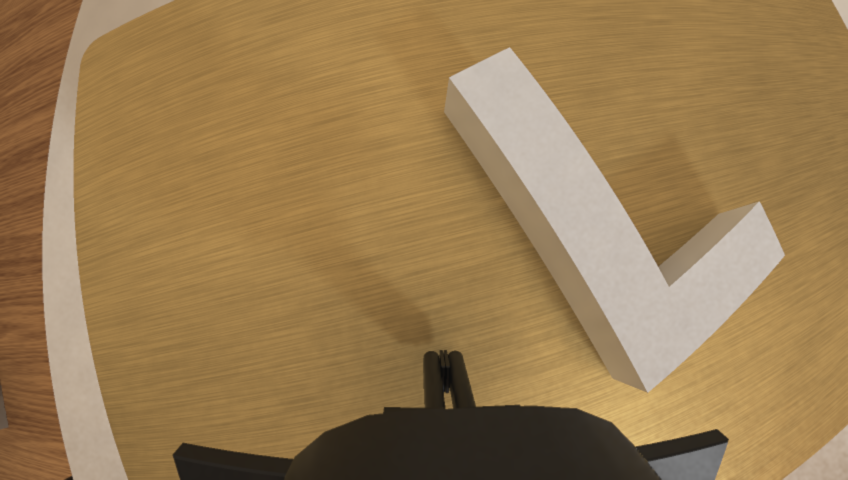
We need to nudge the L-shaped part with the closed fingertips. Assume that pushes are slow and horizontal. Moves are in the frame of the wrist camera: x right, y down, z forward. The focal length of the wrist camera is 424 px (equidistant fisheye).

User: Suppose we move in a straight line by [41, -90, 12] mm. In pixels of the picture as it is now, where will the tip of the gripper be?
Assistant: [541, 130]

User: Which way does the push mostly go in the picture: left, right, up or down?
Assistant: up

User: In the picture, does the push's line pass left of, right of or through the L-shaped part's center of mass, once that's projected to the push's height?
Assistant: Left of it

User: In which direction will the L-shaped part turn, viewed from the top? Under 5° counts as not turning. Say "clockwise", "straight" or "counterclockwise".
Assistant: clockwise
